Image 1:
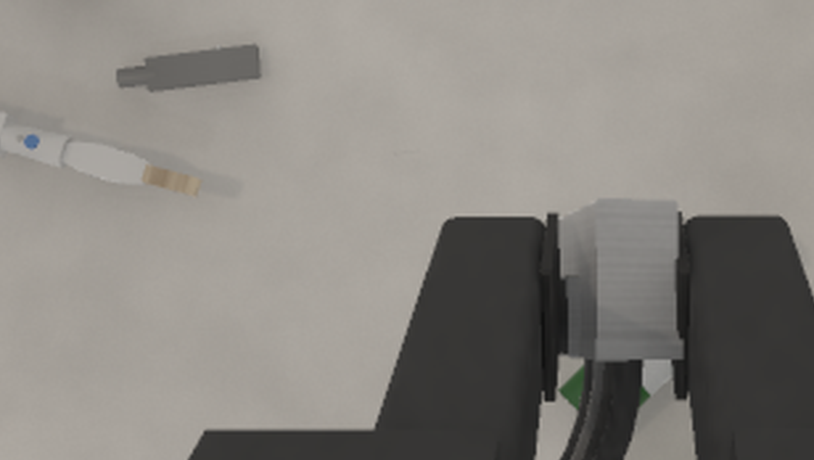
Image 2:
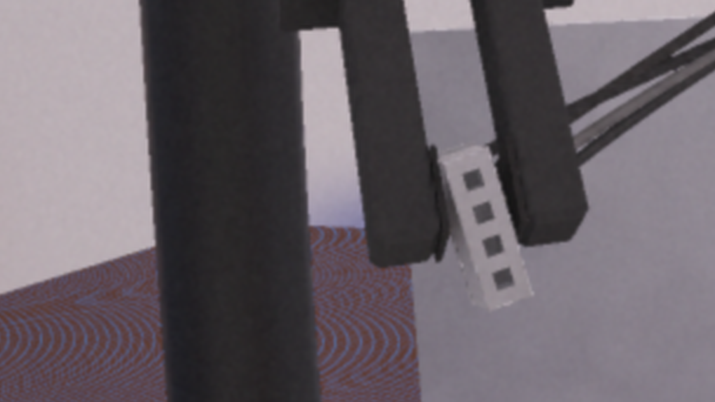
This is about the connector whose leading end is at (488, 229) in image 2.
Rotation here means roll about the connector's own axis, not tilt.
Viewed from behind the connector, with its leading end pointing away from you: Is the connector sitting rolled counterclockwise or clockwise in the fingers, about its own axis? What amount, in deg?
11.4 deg clockwise
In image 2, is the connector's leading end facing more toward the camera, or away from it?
toward
